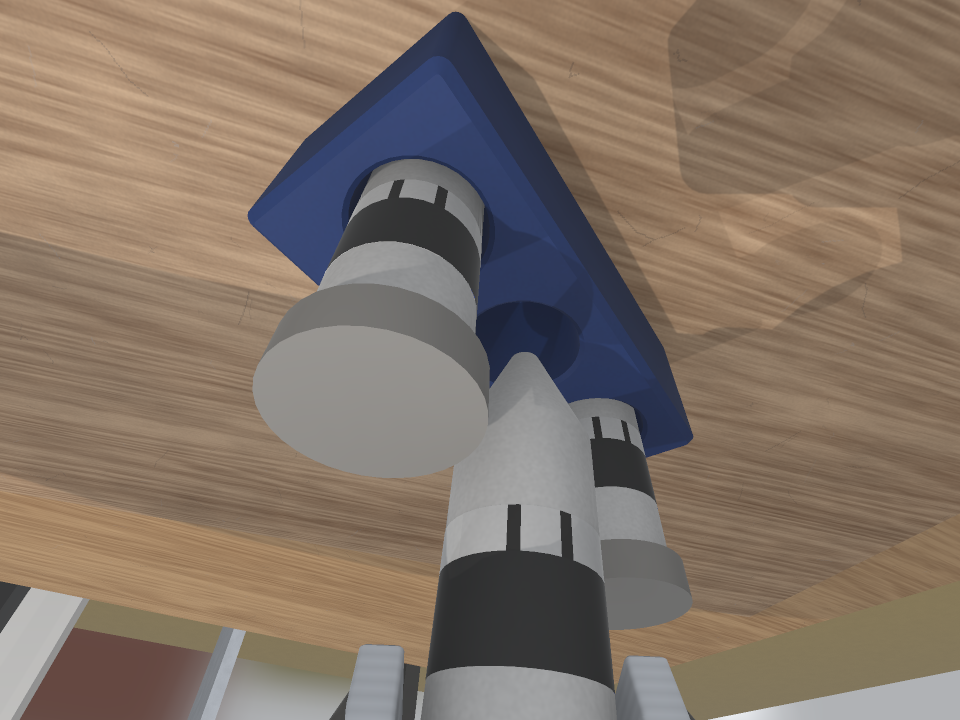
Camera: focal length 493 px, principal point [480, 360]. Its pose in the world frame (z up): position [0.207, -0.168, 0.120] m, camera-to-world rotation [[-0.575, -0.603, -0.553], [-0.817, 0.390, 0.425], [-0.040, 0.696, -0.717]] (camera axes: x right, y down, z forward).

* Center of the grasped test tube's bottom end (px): [524, 361]
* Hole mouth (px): [521, 350]
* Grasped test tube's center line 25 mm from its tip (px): [522, 463]
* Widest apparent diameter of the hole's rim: 117 px
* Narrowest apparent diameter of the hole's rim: 85 px
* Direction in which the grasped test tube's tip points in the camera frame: [0.08, -0.71, 0.70]
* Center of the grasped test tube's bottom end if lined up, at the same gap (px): [521, 376]
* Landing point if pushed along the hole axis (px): [523, 336]
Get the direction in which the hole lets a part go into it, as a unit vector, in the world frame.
[0.00, 0.00, -1.00]
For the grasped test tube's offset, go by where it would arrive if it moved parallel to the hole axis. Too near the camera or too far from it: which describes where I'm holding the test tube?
Too near the camera.
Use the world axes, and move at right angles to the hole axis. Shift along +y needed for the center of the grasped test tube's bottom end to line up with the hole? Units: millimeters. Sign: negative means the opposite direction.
+3
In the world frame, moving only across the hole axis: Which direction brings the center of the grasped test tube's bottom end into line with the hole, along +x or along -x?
-x
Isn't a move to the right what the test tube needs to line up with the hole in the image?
No
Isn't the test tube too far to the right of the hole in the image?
Yes
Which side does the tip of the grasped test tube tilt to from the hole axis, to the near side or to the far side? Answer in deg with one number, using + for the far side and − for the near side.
-1.3
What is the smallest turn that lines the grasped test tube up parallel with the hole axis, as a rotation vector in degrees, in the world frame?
[3, 0, 0]
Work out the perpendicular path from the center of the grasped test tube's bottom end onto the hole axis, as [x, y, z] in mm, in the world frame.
[-3.3, 2.8, 0.0]
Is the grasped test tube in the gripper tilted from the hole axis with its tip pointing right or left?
Right
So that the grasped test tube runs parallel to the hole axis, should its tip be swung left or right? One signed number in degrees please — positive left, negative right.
+2.2
